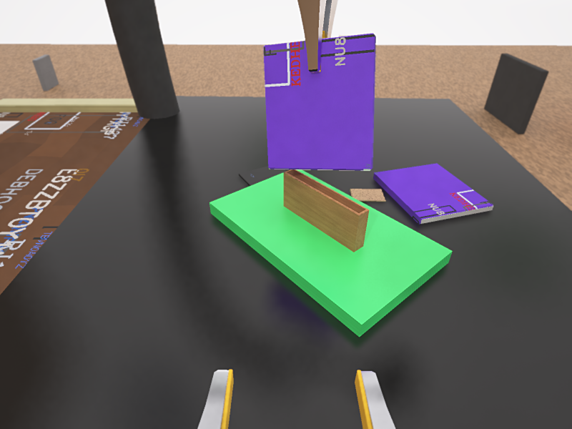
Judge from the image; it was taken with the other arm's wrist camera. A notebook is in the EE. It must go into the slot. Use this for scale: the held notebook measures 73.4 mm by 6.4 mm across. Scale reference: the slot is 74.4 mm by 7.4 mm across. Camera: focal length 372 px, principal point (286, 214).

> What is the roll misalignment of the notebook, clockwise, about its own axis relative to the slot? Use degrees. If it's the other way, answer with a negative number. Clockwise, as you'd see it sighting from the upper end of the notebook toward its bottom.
-29
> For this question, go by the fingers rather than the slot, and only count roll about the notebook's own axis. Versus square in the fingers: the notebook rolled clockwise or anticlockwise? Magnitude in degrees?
Anticlockwise, 5°
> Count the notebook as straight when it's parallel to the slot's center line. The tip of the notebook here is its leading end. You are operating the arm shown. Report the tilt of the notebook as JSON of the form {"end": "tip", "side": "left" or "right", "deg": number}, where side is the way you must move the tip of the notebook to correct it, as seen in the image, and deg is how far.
{"end": "tip", "side": "left", "deg": 4}
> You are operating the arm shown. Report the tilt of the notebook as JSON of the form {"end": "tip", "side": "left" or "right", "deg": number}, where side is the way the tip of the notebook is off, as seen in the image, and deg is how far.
{"end": "tip", "side": "right", "deg": 4}
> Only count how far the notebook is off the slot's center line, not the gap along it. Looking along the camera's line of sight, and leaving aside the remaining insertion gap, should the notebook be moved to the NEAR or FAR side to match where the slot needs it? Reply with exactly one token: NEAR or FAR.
FAR
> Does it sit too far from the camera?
No.
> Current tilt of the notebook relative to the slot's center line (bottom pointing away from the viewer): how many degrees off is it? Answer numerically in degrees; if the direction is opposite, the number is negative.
-21
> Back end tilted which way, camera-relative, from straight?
Away from the camera.
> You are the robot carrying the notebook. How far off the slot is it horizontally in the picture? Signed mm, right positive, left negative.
-4.3 mm
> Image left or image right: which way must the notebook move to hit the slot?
Image right
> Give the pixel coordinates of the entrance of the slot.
(323, 189)
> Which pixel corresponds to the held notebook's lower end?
(318, 169)
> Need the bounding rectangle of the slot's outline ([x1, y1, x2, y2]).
[286, 169, 366, 213]
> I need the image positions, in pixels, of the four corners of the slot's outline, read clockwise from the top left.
(286, 172), (293, 169), (366, 209), (358, 213)
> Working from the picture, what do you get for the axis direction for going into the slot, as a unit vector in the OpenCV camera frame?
[-0.01, 0.82, 0.57]
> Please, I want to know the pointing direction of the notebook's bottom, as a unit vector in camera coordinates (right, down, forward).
[0.03, 0.97, 0.24]
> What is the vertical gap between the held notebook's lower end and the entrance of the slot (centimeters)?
1.86 cm
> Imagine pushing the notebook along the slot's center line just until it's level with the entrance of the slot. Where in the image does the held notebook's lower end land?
(317, 192)
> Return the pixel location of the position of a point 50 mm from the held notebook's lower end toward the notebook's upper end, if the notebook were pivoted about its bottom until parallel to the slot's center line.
(323, 97)
